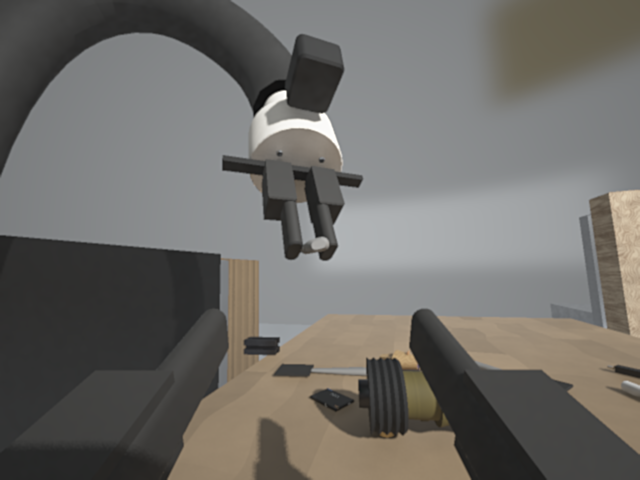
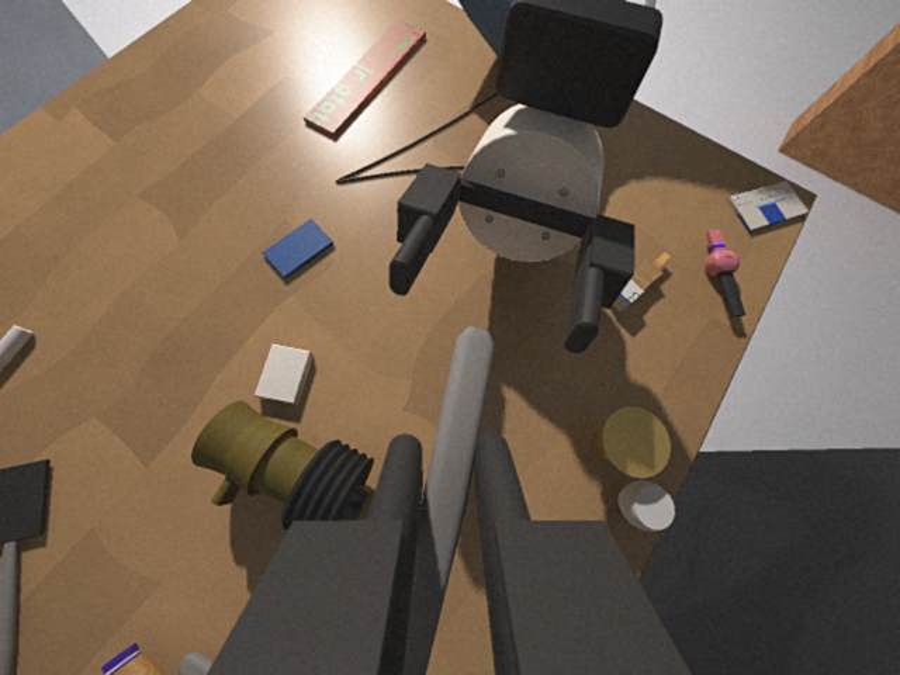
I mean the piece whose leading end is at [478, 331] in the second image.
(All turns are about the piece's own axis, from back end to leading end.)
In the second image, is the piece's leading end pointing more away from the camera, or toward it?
Away
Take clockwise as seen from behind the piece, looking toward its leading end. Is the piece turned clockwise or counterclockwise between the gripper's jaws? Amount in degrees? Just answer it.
15 degrees clockwise
